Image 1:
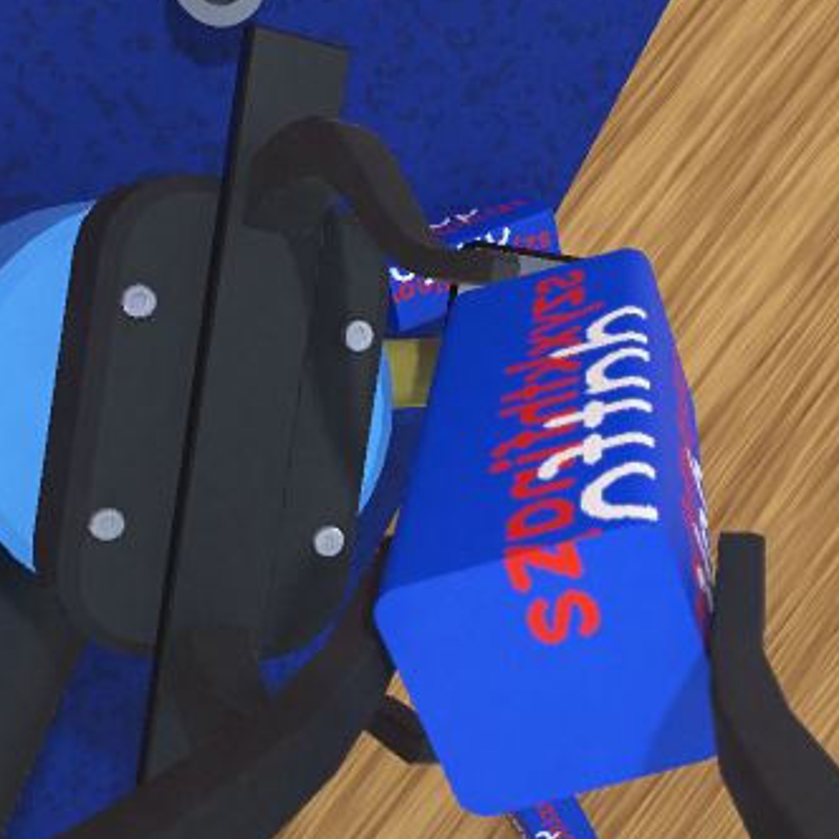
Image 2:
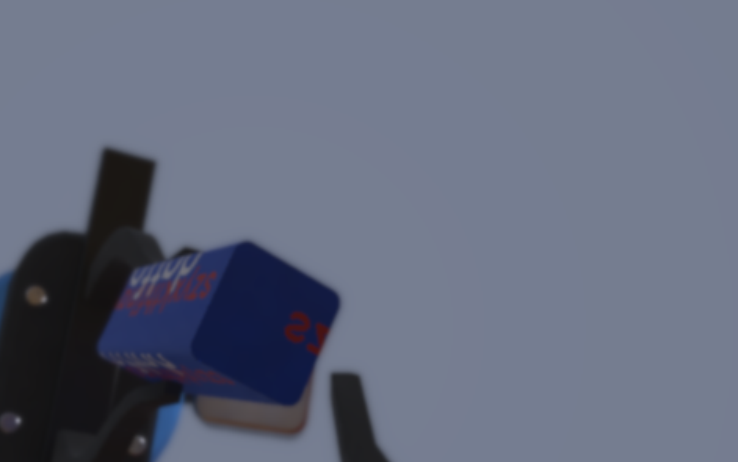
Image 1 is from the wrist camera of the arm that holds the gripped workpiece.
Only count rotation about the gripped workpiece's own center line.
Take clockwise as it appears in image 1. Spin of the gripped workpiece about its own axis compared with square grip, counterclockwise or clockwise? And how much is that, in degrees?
Counterclockwise, 14°
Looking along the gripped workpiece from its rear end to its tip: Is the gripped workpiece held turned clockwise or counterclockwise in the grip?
Counterclockwise
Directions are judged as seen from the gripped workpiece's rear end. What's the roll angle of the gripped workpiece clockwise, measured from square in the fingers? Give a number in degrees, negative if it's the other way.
-14
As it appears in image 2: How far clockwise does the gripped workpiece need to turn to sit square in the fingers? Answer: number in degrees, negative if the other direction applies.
-14
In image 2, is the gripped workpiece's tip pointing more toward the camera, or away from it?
Toward
